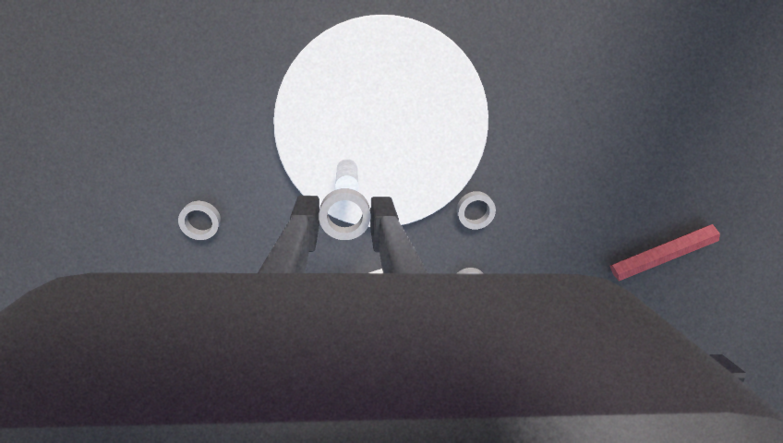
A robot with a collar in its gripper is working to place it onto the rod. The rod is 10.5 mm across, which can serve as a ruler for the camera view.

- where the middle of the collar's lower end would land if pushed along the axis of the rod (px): (345, 185)
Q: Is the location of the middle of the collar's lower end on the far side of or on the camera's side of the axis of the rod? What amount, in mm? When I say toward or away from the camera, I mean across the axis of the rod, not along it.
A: 0.5 mm to the camera's side
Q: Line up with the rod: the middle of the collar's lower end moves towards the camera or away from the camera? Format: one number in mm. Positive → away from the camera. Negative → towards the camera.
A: 0.5
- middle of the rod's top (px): (347, 186)
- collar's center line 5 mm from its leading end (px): (344, 216)
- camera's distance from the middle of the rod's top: 22.0 cm
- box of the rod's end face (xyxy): [335, 175, 358, 197]
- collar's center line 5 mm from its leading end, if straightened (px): (344, 216)
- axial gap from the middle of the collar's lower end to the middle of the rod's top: 29.2 mm
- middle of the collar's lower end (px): (344, 211)
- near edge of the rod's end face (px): (347, 175)
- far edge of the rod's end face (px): (347, 197)
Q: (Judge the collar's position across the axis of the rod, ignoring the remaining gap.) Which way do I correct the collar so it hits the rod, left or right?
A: right
